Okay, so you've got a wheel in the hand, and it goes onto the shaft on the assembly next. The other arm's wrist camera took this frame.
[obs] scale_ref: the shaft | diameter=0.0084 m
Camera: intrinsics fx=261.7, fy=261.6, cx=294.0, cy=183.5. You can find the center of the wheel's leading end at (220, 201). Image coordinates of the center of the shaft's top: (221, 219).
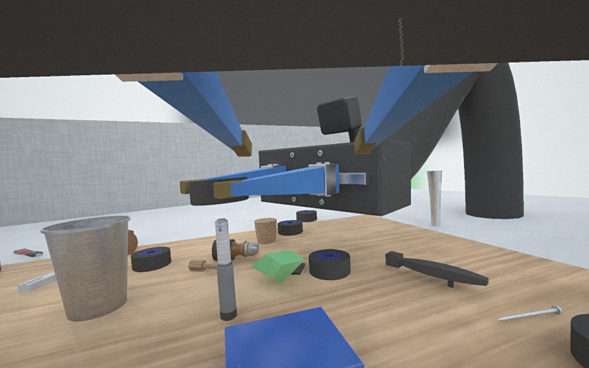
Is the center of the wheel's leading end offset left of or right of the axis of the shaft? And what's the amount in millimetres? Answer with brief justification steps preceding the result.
Bottom at (220, 201), shaft at (221, 219)
Gap along the axis ≈ 11.0 mm
Pushed straight on, it lands at (222, 217)
Its miss has a component of 1.0 px right
Scale that way ≈ 1.55 px/mm
Offset = 1.0 / 1.55 = 0.6 mm
Final answer: right, 0.6 mm
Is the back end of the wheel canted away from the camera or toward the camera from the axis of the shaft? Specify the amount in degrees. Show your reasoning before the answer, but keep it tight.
If it were straight, the wheel would be seen about 84° from end-on
It's seen about 86° from end-on
Its back end leans 86 - 84 = 2° away from the camera, so its bottom points toward the camera
Final answer: away, 2°
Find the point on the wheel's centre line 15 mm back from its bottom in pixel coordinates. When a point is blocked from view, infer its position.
(218, 179)
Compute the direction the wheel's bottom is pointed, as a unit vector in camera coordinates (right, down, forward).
[0.09, 1.00, 0.04]
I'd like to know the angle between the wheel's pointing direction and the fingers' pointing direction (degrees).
90°
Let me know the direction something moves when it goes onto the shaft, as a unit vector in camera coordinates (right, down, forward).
[0.06, 1.00, 0.07]
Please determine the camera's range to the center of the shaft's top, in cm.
18.1 cm
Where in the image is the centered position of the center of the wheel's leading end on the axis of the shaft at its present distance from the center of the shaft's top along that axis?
(219, 202)
